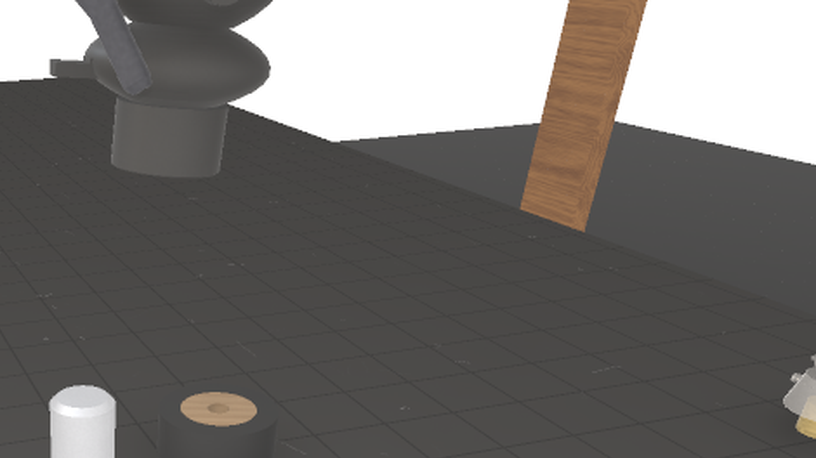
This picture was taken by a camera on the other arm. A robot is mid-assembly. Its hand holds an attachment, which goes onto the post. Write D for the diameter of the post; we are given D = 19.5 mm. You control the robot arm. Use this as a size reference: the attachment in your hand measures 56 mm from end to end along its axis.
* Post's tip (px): (82, 396)
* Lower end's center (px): (164, 167)
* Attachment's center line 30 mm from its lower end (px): (180, 32)
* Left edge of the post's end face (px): (56, 396)
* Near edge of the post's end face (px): (81, 408)
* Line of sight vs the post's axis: 64°
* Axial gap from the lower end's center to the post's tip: 67 mm
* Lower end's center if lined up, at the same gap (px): (79, 161)
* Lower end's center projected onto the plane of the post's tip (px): (156, 409)

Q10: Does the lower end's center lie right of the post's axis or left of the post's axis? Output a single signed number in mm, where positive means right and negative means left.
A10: 22

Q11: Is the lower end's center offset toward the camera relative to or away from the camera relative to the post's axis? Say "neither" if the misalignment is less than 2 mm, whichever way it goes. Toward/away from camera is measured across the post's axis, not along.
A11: Toward

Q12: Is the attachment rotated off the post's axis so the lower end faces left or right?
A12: Left

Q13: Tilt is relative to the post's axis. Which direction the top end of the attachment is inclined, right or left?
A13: It is inclined to the right.

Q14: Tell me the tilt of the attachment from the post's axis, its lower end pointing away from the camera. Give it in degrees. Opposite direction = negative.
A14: -2

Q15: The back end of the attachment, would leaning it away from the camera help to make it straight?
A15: No
